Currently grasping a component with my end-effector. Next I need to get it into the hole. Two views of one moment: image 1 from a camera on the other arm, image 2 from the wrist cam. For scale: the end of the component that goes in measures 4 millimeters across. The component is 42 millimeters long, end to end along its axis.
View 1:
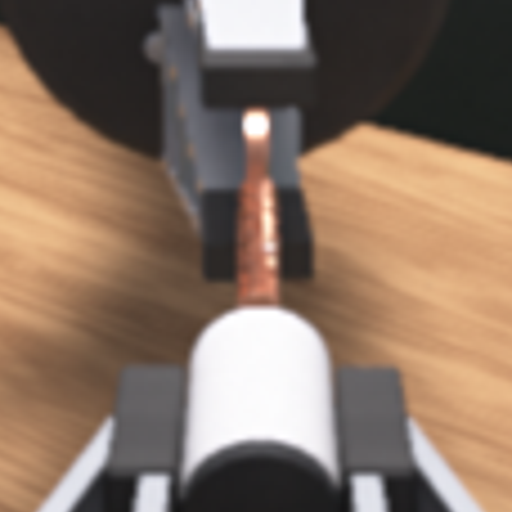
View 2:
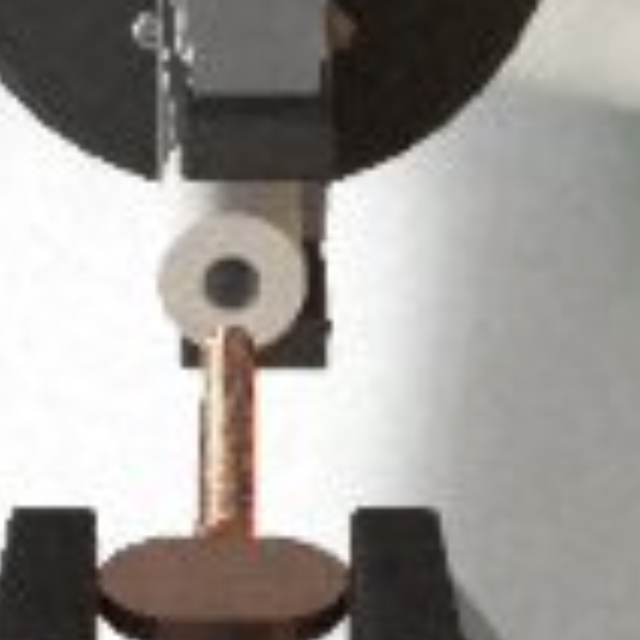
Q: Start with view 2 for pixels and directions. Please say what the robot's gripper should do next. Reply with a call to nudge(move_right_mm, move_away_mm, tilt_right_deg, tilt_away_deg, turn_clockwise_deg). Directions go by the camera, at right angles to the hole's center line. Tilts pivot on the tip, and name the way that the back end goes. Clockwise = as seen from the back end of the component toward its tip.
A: nudge(0.2, 0.2, 1, 0, 0)
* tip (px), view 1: (258,312)
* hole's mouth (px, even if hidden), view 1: (260,373)
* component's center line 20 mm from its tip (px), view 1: (257,232)
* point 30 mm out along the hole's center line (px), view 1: (260,245)
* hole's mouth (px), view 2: (231,284)
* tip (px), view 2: (229,346)
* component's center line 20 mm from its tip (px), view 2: (226,466)
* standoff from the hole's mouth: 12.7 mm
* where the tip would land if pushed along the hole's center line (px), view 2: (229,282)
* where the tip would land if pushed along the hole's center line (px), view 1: (258,371)

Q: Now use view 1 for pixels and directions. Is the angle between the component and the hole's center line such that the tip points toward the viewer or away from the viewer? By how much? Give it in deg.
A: away, 0.6°
